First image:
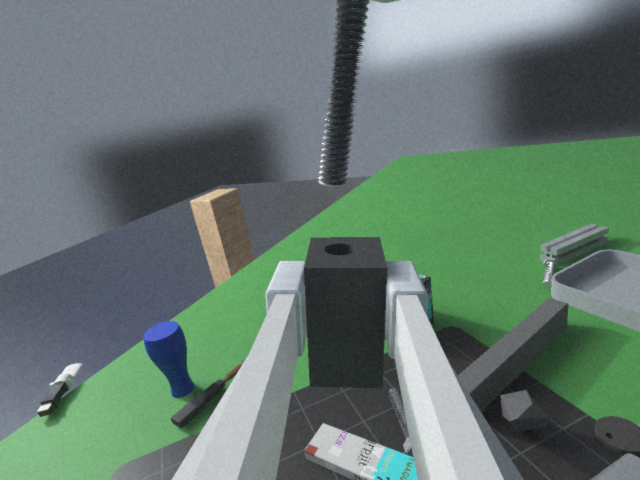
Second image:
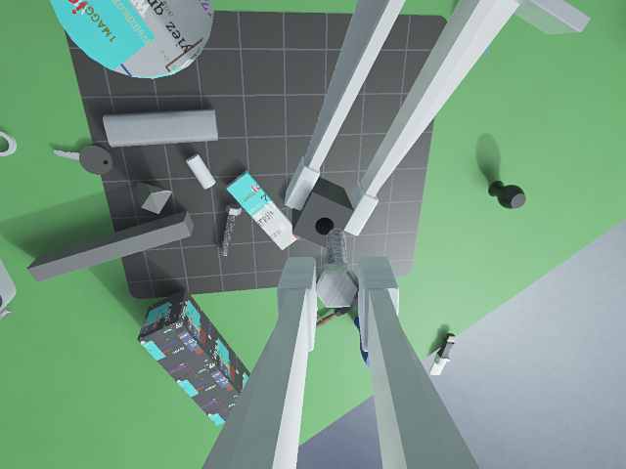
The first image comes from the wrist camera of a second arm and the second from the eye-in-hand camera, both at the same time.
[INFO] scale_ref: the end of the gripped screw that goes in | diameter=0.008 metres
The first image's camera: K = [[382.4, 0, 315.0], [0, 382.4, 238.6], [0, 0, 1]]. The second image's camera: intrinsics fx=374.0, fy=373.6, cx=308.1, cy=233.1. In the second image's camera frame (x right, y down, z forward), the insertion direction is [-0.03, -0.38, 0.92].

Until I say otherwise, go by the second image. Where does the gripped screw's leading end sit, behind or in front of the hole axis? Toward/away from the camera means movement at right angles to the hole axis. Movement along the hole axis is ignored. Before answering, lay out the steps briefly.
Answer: The second image: tip at x=336, y=236, hole at x=324, y=226
The first image: tip at x=332, y=184, hole at x=339, y=249
Let g be the gap along the axis, d the offset away from the second image's camera, and s the offset to the right in the second image
s ≈ 4.3 mm
In the second image it looks 5.5 mm out along the axis: 0.37 g + 0.93 d - 0.03 s = 5.5
In the first image it looks 17.9 mm out along the axis: 0.92 g + 0.31 d - 0.24 s = 17.9
Solving: g = 21.4 mm, d = -2.5 mm
=> In front

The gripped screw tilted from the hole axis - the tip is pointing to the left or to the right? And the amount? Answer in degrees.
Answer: 5° right

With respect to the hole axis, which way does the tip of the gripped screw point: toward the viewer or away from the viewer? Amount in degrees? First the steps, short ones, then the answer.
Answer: Tip at x=336, y=236
50 mm back along its center line: x=336, y=286
If it were straight, that would be at x=352, y=298
The difference has a component of 14.3 px toward the viewer
At about 2.75 px/mm, that's 14.3 / 2.75 = 5.2 mm
Its tail end leans asin(5.2 / 50) = 6° that way, so its tip points away from the viewer
=> 6° away
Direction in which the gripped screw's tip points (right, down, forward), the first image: [-0.09, 0.91, 0.40]
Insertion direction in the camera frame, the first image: [0.03, 0.93, 0.36]
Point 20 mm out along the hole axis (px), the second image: x=327, y=242
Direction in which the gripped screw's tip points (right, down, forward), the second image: [0.07, -0.30, 0.95]
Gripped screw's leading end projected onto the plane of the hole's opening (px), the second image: x=331, y=219
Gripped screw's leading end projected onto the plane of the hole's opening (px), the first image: x=333, y=255

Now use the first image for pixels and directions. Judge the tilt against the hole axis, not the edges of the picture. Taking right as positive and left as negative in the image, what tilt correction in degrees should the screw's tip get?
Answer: 7°

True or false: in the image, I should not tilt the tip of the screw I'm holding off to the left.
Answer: True
